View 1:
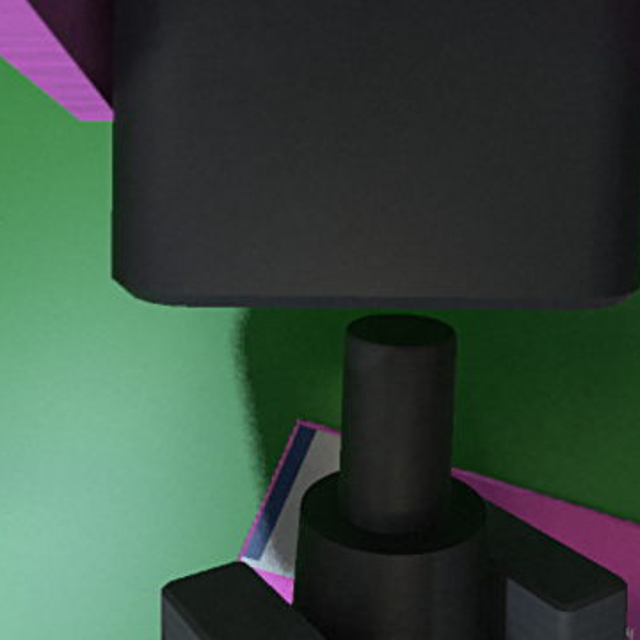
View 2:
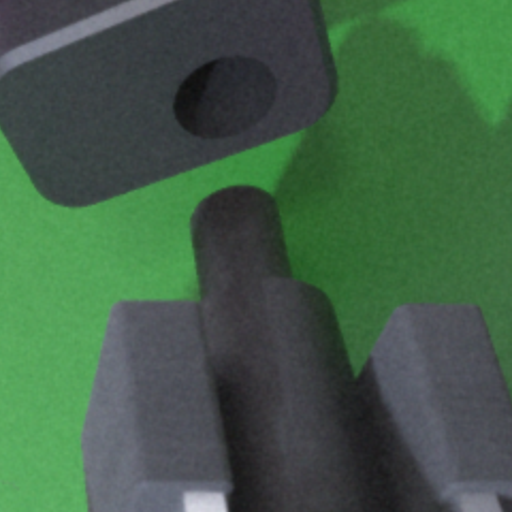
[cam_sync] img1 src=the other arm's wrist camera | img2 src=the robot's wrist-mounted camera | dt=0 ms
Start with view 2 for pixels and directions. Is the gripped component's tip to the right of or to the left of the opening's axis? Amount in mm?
Left, 1.5 mm
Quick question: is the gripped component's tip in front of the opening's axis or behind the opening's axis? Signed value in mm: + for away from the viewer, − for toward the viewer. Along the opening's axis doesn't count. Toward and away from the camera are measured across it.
9.5
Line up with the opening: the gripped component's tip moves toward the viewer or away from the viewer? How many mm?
Toward, 9.5 mm
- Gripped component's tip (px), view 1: (400, 329)
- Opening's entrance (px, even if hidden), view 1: (448, 256)
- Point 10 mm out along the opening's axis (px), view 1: (443, 370)
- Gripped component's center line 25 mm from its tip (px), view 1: (390, 579)
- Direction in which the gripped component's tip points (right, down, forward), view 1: [0.04, -0.99, -0.10]
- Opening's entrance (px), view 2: (224, 99)
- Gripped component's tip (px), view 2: (233, 215)
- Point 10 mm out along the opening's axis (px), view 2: (236, 160)
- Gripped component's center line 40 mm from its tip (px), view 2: (285, 501)
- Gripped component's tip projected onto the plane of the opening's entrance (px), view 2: (222, 159)
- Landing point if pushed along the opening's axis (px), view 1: (404, 232)
